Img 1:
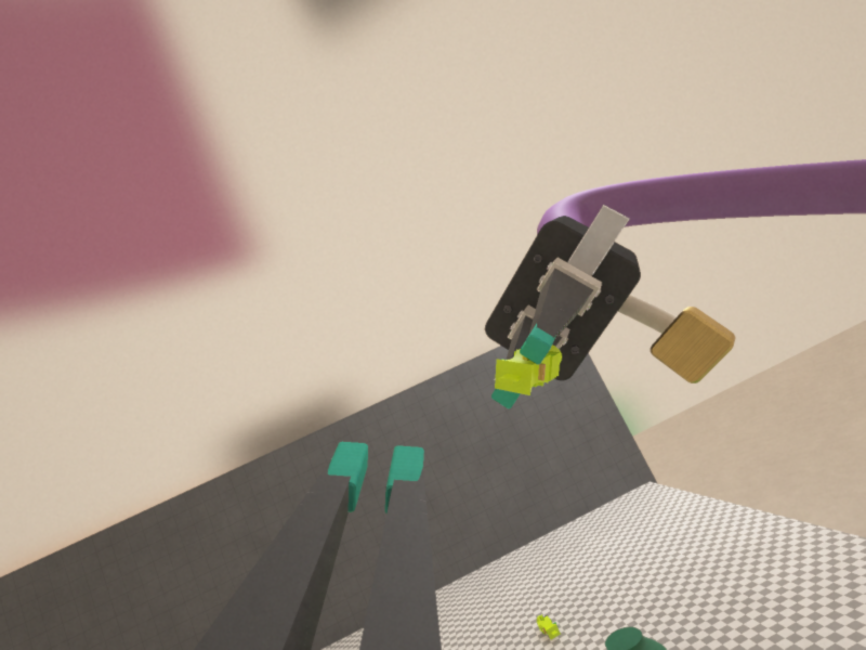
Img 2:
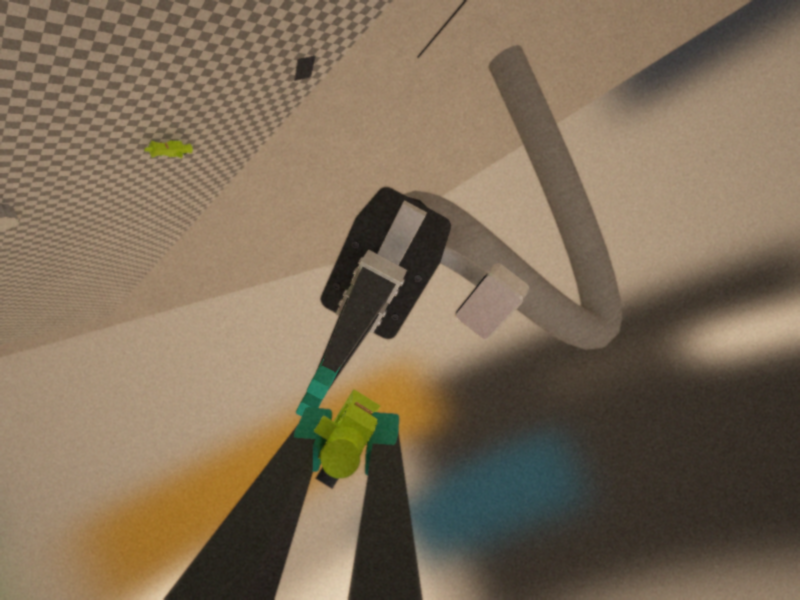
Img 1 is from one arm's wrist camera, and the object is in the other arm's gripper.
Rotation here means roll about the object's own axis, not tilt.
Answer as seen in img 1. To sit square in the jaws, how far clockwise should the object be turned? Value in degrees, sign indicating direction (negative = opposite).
28.1

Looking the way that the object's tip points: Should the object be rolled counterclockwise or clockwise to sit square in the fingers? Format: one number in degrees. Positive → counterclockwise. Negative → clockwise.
28.1

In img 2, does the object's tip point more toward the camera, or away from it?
Away

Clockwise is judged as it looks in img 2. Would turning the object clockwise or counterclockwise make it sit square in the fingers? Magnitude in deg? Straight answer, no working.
28.1 degrees counterclockwise
